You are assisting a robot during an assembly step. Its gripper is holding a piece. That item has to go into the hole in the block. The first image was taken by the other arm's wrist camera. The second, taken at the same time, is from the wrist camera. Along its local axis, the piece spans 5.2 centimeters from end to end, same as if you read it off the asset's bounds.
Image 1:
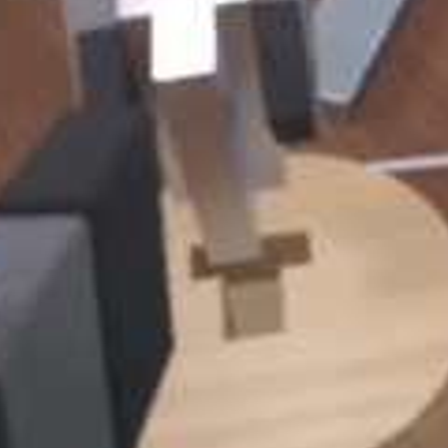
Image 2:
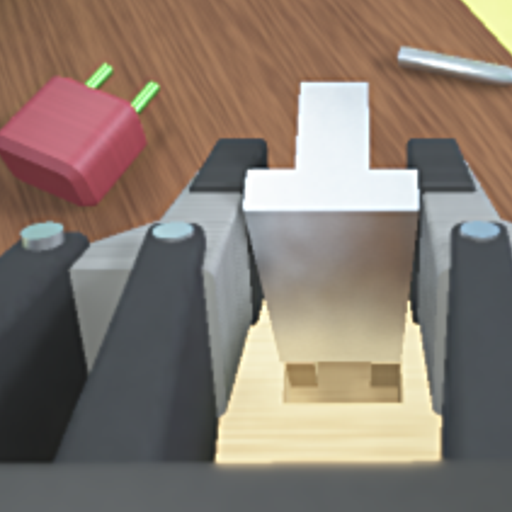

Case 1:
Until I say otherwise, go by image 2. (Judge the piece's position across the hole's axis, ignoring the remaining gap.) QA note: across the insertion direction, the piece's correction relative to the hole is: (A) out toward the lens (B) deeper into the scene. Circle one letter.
B
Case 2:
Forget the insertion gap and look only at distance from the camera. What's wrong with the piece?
Too close to the camera.
